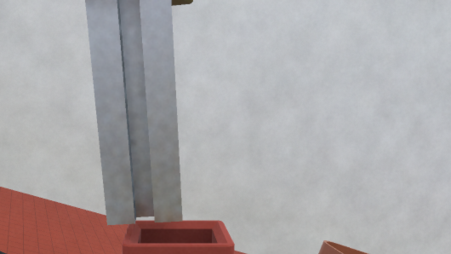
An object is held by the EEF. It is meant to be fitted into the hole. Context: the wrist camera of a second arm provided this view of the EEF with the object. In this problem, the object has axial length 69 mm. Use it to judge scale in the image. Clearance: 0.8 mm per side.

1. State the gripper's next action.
Swing the object's rear end 3 degrees to the right and 5 degrees further from the camera, pivoting on its tip. Move the object 8.7 mm to the right and 2.0 mm nearer to the camera. Then push it straight in.
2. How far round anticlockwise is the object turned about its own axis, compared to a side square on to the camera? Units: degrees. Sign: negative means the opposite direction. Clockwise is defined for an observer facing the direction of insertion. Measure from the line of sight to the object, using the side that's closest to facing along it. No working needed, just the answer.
-4
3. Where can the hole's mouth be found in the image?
(177, 231)
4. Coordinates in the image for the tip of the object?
(146, 212)
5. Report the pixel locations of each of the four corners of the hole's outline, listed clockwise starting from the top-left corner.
(140, 222), (212, 222), (219, 241), (136, 241)
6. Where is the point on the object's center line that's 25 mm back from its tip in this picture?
(140, 123)
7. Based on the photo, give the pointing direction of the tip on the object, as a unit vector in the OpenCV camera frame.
[0.06, 0.95, 0.30]
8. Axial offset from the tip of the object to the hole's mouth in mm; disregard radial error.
5.1 mm
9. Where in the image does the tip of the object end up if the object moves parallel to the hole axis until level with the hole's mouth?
(146, 229)
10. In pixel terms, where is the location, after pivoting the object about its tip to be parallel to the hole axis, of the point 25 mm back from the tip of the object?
(145, 122)
